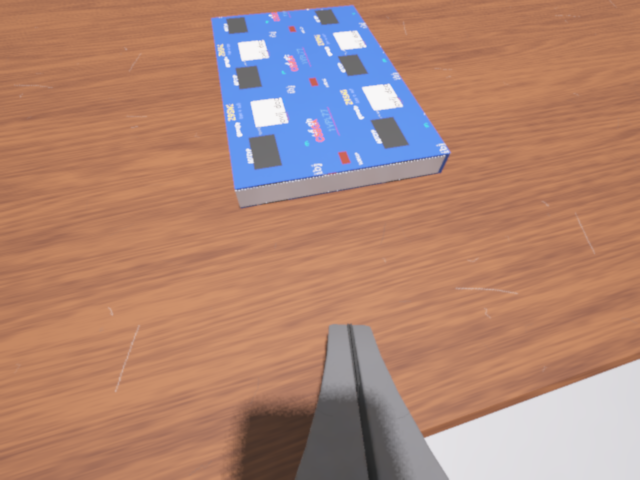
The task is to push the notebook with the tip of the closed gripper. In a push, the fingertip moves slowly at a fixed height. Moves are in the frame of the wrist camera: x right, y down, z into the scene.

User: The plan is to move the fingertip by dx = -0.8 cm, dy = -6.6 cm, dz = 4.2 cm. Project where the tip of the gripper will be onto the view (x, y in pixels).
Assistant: [322, 153]

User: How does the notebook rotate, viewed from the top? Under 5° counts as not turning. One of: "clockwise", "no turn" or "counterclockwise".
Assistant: no turn
